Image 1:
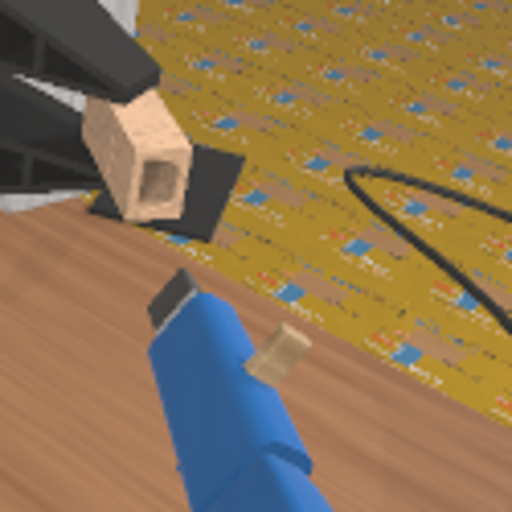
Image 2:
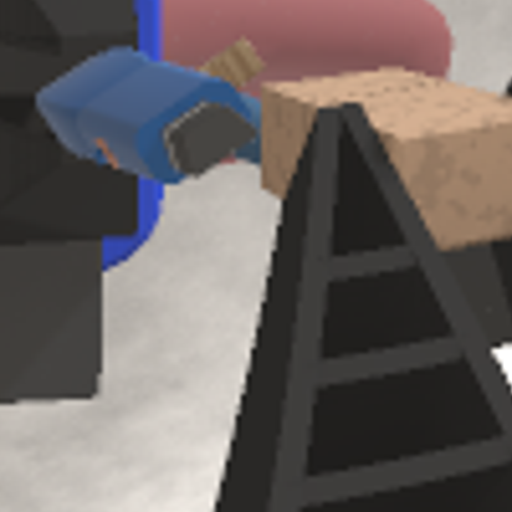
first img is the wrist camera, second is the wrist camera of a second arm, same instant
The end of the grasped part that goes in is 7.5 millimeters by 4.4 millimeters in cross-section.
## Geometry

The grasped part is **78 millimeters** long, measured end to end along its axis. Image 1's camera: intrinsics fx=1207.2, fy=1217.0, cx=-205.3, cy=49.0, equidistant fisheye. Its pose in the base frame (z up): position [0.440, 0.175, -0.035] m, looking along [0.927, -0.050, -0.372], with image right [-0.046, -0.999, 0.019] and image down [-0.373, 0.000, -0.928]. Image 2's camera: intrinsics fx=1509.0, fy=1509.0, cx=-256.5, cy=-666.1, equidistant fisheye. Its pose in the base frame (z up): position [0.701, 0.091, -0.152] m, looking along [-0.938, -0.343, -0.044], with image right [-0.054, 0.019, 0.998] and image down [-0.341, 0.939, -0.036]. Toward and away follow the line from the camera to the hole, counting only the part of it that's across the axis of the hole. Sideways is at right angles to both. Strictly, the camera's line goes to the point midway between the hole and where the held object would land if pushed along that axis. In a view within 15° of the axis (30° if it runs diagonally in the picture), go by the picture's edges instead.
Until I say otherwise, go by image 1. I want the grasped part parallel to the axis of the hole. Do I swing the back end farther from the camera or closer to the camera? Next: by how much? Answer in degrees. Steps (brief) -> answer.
Leading end at (175, 294)
30 mm back along its center line: (236, 449)
If it were straight, that would be at (256, 456)
The difference has a component of 14.8 px closer to the camera
At about 5.86 px/mm, that's 14.8 / 5.86 = 2.5 mm
Its back end leans asin(2.5 / 30) = 5° that way, so its leading end points farther from the camera
So: 5° farther

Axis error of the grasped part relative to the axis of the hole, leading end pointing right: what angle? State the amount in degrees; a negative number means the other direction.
+3

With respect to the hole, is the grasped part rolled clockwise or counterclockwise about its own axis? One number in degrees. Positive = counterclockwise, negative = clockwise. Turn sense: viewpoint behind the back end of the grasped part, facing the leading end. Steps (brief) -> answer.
Across its leading end, its midline runs from (157, 315) to (193, 272)
Matched to the hole, that would run from (171, 318) to (180, 269)
So it's rolled about 31° clockwise
So: -31

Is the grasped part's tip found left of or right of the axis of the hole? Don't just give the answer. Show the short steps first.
Leading end at (175, 294), hole at (158, 185)
Gap along the axis ≈ 22.0 mm
Pushed straight in, it lands at (128, 202)
Its miss has a component of 34.6 px left
Scale that way ≈ 7.06 px/mm
Offset = 34.6 / 7.06 = 4.9 mm
So: Left
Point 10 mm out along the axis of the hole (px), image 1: (180, 223)
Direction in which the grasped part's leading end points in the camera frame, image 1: [0.04, -0.38, 0.92]
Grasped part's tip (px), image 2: (216, 138)
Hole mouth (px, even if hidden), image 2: (329, 128)
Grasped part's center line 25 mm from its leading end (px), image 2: (157, 119)
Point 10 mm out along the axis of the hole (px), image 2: (286, 110)
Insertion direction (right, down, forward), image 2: [0.00, -0.34, -0.94]
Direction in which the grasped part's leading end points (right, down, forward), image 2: [-0.04, -0.42, -0.90]
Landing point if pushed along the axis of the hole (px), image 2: (299, 182)

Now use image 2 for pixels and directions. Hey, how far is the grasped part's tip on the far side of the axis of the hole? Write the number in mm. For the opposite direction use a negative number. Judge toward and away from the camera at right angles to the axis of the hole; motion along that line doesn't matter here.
-0.1
